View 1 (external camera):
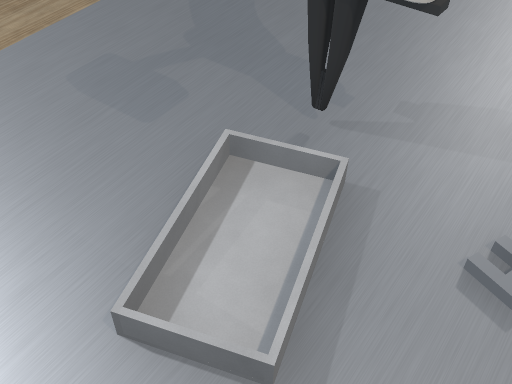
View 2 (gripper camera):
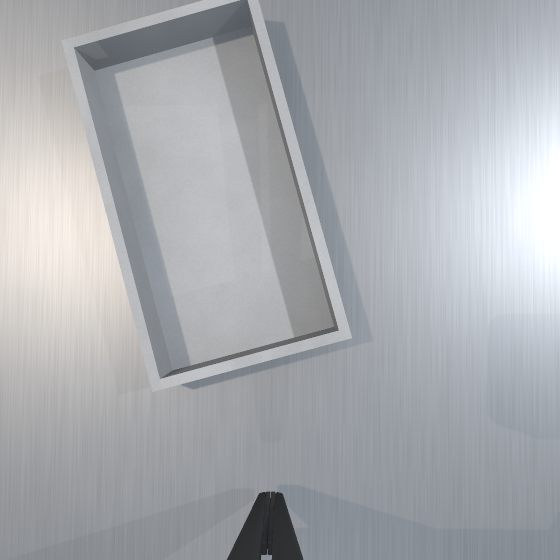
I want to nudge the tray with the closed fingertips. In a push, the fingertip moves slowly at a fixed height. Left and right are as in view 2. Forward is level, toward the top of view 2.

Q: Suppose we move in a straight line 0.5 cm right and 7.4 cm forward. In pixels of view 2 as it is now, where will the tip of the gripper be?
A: [283, 307]

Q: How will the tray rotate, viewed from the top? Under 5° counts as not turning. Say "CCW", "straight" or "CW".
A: CCW

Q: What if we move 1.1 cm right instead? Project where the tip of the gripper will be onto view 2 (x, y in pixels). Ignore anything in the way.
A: [298, 497]

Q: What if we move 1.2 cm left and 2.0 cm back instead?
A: [240, 548]

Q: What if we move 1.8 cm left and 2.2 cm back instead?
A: [225, 554]

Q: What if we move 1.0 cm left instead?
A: [246, 496]
